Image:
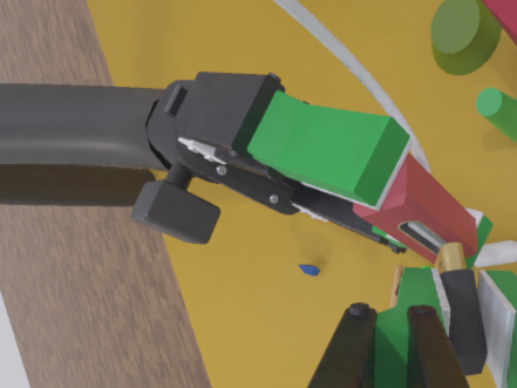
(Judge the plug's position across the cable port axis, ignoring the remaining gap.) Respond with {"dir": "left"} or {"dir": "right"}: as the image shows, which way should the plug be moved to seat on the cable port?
{"dir": "left"}

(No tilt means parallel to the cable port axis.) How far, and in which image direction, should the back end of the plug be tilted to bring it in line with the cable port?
8° to the left

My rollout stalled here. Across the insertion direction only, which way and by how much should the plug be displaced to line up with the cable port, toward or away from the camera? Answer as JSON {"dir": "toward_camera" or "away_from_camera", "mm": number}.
{"dir": "toward_camera", "mm": 10.1}

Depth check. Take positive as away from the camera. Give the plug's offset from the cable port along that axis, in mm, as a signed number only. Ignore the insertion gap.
+10.1

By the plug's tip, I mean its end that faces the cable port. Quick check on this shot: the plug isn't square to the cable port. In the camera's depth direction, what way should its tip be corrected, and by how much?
Away from the camera, 5°
